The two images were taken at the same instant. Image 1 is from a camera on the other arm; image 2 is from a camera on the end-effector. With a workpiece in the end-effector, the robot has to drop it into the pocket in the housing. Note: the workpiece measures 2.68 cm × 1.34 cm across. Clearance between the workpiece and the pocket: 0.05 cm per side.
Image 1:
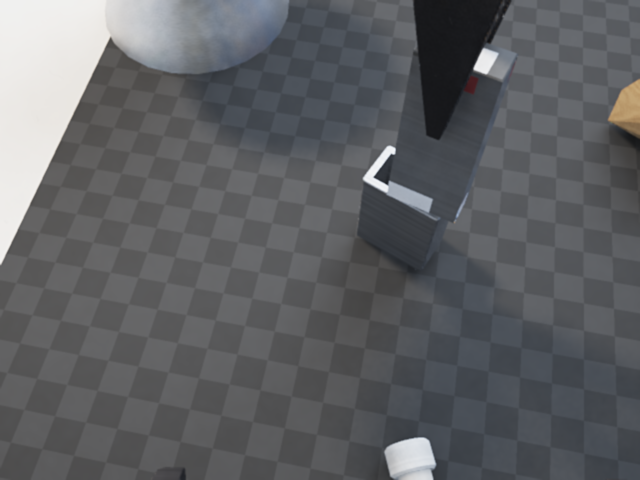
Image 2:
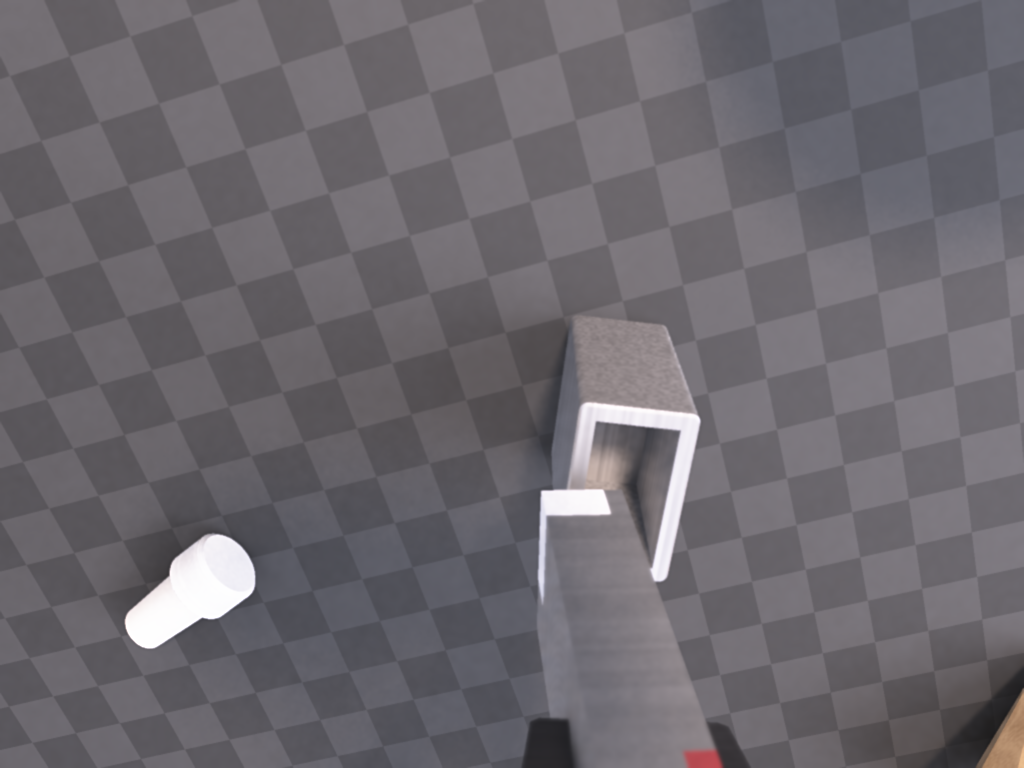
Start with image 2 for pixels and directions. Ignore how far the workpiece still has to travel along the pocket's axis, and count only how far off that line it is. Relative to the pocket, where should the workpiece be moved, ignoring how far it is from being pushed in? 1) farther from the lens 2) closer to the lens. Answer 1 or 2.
2
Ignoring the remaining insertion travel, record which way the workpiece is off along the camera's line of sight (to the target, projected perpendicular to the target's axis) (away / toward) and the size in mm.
Away, 7.2 mm
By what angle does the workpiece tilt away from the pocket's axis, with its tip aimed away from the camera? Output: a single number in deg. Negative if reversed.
1
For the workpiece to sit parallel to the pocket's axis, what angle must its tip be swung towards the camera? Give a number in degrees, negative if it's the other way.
1
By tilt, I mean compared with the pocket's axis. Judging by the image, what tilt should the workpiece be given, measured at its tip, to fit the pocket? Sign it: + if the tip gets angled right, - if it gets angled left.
5°
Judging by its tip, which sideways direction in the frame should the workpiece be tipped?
Right
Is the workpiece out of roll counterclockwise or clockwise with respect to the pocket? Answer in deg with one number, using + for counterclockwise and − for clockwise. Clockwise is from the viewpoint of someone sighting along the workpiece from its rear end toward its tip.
5
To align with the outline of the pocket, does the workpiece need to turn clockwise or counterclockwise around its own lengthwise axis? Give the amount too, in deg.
clockwise, 5°
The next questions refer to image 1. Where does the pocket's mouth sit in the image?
[412, 181]
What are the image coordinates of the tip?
[426, 196]
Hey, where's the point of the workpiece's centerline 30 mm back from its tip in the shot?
[441, 141]
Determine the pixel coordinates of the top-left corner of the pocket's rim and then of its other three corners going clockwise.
[391, 152], [453, 185], [435, 211], [372, 177]
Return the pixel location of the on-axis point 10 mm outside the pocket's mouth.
[416, 166]
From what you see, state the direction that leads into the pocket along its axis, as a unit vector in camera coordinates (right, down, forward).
[-0.01, 0.47, 0.88]
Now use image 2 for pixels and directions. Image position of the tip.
[577, 558]
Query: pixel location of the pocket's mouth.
[625, 497]
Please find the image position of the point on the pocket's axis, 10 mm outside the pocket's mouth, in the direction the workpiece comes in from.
[630, 528]
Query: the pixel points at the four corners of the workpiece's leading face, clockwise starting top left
[543, 492], [618, 490], [609, 620], [539, 622]
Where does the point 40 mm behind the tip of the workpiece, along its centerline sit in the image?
[617, 724]
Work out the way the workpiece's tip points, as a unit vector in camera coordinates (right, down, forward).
[-0.07, -0.38, 0.92]
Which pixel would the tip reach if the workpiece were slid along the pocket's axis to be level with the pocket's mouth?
[576, 537]
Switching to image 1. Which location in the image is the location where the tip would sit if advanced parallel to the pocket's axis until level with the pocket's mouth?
[424, 206]
